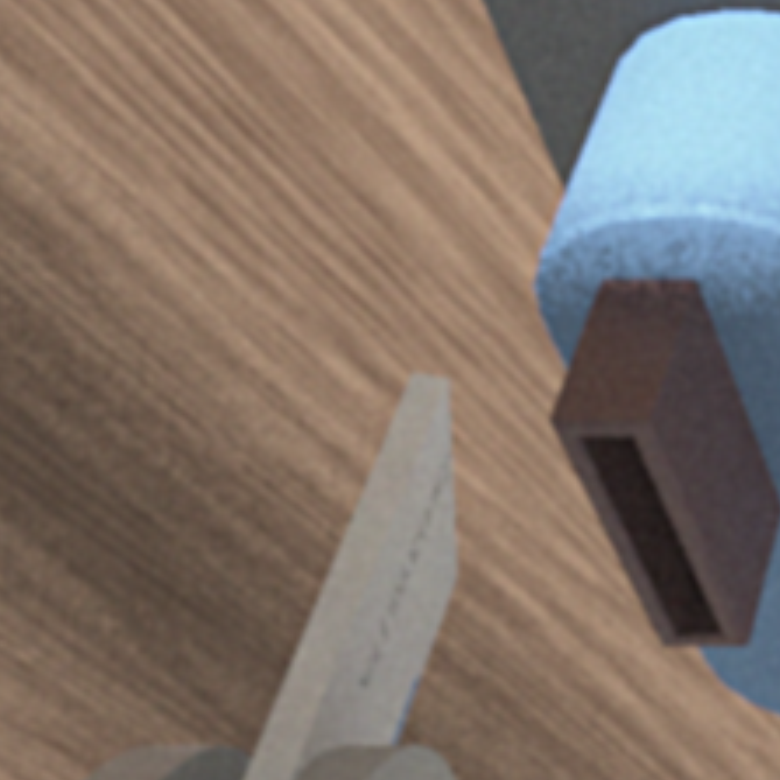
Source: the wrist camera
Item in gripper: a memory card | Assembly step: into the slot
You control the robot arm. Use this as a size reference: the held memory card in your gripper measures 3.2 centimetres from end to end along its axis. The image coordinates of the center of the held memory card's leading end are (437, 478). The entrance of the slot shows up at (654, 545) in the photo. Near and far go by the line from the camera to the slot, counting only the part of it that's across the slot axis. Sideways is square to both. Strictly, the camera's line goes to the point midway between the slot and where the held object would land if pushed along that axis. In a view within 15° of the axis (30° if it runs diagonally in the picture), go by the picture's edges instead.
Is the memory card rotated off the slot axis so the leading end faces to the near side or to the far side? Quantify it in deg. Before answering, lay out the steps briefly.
Leading end at (437, 478)
10 mm back along its center line: (386, 611)
If it were straight, that would be at (383, 607)
The difference has a component of 3.1 px to the far side
At about 8.15 px/mm, that's 3.1 / 8.15 = 0.4 mm
Its tail end leans asin(0.4 / 10) = 2° that way, so its leading end points to the near side
So: near side, 2°

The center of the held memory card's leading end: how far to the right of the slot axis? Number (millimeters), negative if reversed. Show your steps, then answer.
Leading end at (437, 478), slot at (654, 545)
Gap along the axis ≈ 6.3 mm
Pushed straight in, it lands at (468, 404)
Its miss has a component of 223.4 px left
Scale that way ≈ 14.83 px/mm
Offset = 223.4 / 14.83 = 15.1 mm
So: -15.1

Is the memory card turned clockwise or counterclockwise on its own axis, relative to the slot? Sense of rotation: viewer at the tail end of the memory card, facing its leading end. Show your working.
Across its leading end, its midline runs from (420, 475) to (454, 481)
Matched to the slot, that would run from (421, 478) to (453, 478)
So it's rolled about 19° clockwise
So: clockwise

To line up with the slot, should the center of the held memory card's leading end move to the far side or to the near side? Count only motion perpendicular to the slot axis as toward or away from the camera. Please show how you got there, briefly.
Leading end at (437, 478), slot at (654, 545)
Gap along the axis ≈ 6.3 mm
Pushed straight in, it lands at (468, 404)
Its miss has a component of 87.4 px to the near side
Scale that way ≈ 7.97 px/mm
Offset = 87.4 / 7.97 = 11.0 mm
So: far side
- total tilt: 2°
